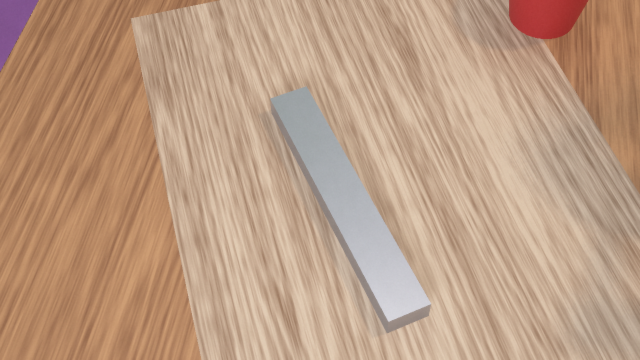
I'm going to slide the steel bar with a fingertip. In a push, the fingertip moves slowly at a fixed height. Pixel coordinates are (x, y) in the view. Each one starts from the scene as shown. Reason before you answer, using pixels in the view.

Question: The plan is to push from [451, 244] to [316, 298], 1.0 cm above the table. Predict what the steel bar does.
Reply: Center of mass: [343, 198]
Looking along the push, its line passes 6.6 cm left of the center of mass.
Pushing on the left turns it clockwise.
Answer: It slides, and turns clockwise by about 35° (seen from above).

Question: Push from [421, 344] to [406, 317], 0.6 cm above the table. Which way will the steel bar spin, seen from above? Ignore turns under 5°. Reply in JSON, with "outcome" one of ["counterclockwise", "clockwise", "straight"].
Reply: Center of mass: [343, 198]
The line of the push goes through the center of mass.
That leaves almost no lever to turn it.
Answer: {"outcome": "straight"}

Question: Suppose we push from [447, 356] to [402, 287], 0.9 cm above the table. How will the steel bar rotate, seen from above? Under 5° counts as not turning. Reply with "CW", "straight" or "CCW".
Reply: Center of mass: [343, 198]
The line of the push goes through the center of mass.
That leaves almost no lever to turn it.
Answer: straight
